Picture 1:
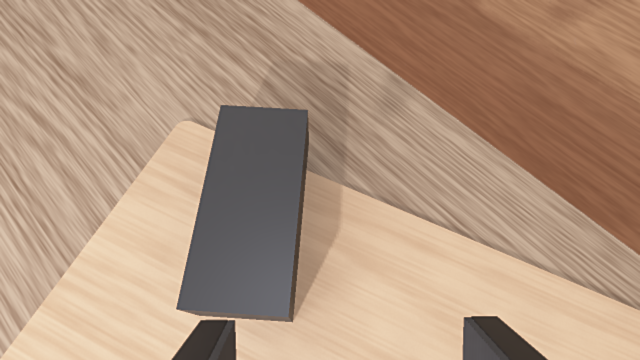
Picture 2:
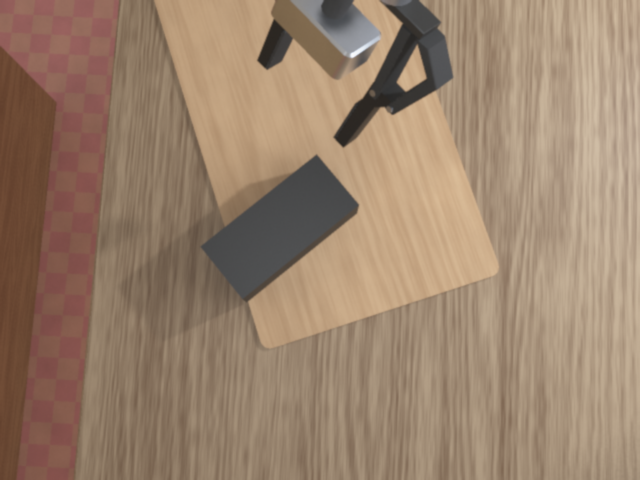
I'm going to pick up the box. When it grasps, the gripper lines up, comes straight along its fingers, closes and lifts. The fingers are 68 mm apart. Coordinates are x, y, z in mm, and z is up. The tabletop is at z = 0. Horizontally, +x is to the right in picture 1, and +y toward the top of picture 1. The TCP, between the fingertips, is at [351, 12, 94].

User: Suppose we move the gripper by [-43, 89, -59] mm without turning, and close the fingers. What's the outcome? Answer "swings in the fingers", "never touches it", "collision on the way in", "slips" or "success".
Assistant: success

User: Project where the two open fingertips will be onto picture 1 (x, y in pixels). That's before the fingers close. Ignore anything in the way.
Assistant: [195, 167] and [319, 166]

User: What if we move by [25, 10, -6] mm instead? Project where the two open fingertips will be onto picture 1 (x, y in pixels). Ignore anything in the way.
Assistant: [318, 312] and [525, 309]

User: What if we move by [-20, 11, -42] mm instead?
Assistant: [212, 316] and [374, 314]

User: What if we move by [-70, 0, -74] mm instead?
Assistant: [122, 346] and [263, 344]

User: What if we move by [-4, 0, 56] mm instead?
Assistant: [139, 343] and [561, 337]

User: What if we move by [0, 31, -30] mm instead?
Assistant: [258, 262] and [422, 260]
